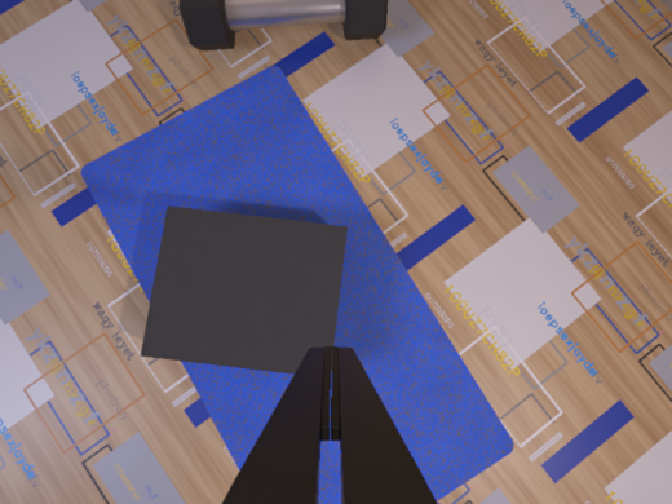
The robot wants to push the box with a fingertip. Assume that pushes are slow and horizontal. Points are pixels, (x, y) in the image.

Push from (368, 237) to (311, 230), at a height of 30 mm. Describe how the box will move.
It slides, and turns counterclockwise by about 15° (seen from above).
